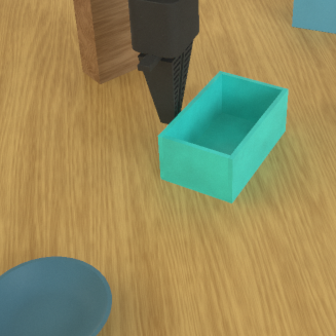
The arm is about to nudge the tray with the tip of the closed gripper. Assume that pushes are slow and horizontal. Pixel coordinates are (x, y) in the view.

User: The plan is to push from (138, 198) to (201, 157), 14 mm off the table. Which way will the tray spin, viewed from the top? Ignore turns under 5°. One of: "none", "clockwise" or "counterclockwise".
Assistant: none
